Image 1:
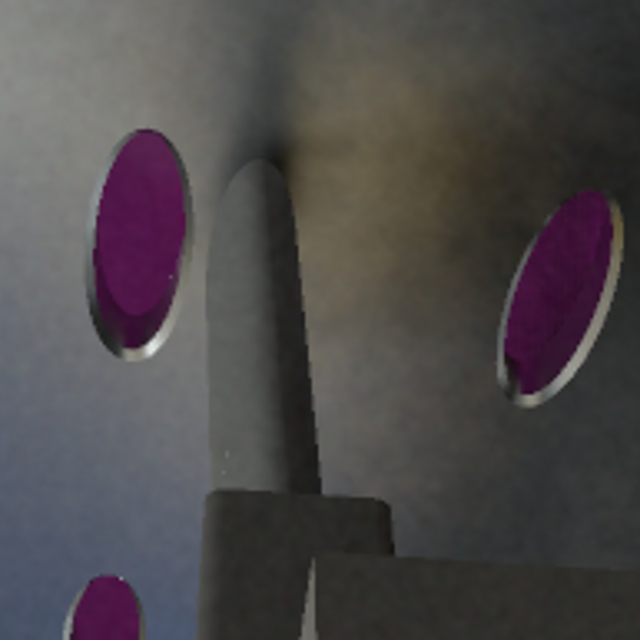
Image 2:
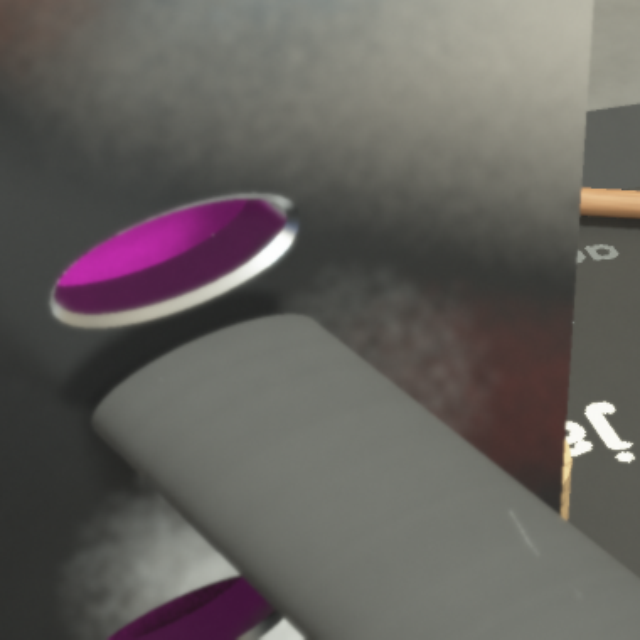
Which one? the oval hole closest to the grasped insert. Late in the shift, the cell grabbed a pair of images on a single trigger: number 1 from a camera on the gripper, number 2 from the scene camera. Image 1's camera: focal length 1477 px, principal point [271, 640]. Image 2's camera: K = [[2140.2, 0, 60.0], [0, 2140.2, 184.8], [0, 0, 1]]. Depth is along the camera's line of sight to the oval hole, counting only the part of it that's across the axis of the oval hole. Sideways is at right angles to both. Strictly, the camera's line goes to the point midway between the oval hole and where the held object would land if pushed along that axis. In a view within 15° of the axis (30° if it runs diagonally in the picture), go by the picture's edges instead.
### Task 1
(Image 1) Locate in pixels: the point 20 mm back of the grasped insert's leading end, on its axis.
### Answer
[258, 396]

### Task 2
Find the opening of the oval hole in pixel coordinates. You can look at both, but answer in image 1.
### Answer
[138, 252]

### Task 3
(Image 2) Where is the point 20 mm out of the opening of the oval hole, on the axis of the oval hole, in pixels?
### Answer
[301, 352]

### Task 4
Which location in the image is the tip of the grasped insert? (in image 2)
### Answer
[207, 374]

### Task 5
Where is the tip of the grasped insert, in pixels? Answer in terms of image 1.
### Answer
[250, 274]

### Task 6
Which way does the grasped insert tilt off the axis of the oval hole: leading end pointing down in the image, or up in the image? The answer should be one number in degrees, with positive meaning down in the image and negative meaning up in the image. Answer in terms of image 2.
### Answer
-1.7

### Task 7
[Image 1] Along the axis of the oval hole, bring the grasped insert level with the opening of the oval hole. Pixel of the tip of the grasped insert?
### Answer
[250, 258]

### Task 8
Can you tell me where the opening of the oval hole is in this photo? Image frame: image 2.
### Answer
[178, 259]

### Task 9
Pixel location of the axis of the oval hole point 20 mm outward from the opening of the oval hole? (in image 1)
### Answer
[125, 370]

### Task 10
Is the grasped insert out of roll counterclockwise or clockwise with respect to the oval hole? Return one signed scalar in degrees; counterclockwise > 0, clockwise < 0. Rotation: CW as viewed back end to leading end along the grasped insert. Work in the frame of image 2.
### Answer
+3.1

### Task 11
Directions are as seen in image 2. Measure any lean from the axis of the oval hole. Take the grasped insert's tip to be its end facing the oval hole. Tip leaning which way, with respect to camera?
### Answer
Toward the camera.

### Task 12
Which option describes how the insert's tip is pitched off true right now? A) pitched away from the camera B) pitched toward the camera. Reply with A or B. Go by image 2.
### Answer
B

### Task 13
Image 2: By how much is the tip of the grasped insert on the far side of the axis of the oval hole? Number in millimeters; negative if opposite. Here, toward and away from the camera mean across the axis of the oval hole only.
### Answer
+9.5

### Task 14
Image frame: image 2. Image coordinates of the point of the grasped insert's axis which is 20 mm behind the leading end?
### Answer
[329, 482]

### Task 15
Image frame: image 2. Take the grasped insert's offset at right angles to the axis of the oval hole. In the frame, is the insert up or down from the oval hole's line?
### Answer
It's down from the line in the frame.

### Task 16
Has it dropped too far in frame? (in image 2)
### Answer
Yes

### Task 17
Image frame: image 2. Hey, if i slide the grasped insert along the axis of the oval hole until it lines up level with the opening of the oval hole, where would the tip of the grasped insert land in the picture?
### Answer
[190, 361]

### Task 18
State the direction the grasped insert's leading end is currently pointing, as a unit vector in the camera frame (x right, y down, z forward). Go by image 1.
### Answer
[-0.04, -0.74, 0.67]

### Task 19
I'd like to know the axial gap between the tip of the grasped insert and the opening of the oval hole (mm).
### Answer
2.9 mm
